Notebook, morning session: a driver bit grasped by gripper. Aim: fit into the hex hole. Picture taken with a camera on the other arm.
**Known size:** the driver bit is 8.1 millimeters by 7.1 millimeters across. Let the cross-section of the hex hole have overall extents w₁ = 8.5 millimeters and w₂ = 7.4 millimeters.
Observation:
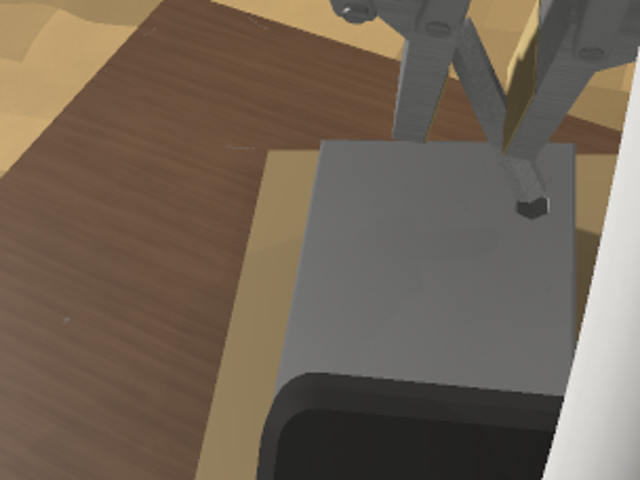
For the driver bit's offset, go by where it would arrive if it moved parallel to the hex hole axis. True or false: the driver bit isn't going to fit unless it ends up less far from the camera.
False

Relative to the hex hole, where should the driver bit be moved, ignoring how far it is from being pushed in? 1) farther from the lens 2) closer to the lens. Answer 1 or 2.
1

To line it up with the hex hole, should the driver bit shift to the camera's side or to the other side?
the other side

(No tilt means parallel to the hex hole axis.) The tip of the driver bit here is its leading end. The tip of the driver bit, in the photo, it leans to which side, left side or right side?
right

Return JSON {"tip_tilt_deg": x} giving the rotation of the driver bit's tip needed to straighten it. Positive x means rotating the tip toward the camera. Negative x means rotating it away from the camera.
{"tip_tilt_deg": -18.3}
